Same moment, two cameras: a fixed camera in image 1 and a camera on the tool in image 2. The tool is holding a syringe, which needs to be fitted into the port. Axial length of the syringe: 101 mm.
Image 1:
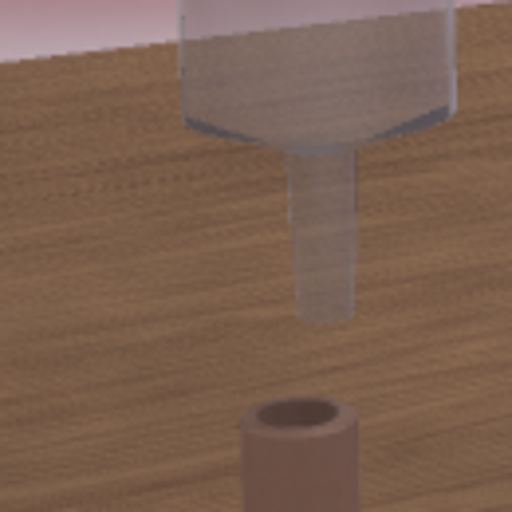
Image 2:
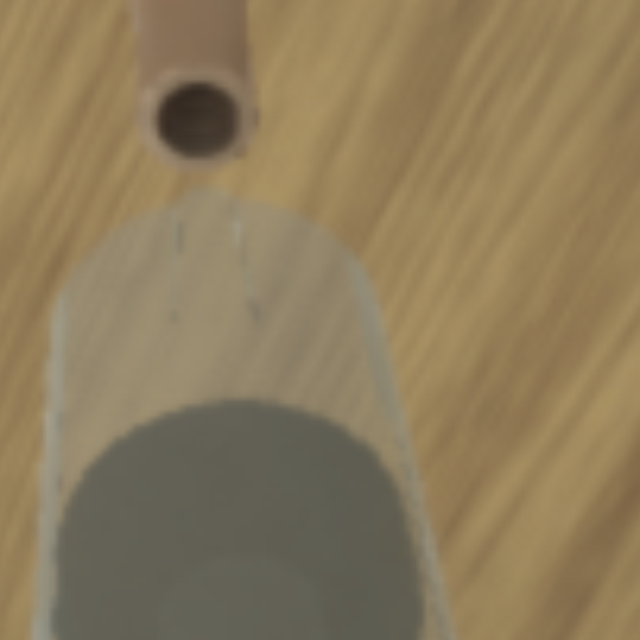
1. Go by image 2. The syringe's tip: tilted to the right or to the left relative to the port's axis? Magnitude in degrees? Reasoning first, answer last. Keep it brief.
Tip at x=206, y=212
30 mm back along its center line: x=226, y=460
If it were straight, that would be at x=227, y=460
The difference has a component of 0.3 px to the left
At about 16.06 px/mm, that's 0.3 / 16.06 = 0.0 mm
Its rear end leans asin(0.0 / 30) = 0° that way
=> 0°
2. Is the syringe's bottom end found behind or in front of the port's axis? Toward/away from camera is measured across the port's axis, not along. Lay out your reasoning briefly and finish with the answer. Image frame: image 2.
Image 2: tip at x=206, y=212, port at x=198, y=120
Image 1: tip at x=326, y=314, port at x=298, y=413
Let g be the gap along the axis, d the offset away from image 2's camera, and s the offset to the right in image 2
s ≈ 0.0 mm
In image 2 it looks 7.1 mm out along the axis: 0.47 g + 0.88 d = 7.1
In image 1 it looks 8.0 mm out along the axis: 0.94 g + 0.25 d + 0.21 s = 8.0
Solving: g = 7.4 mm, d = 4.1 mm
=> Behind
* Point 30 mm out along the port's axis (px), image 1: x=285, y=57
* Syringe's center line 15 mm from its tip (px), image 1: x=320, y=138
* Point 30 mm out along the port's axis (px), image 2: x=216, y=336
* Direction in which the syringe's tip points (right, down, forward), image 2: [-0.05, -0.37, 0.93]
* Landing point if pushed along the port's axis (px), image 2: x=202, y=166
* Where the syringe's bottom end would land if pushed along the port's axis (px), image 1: x=329, y=399
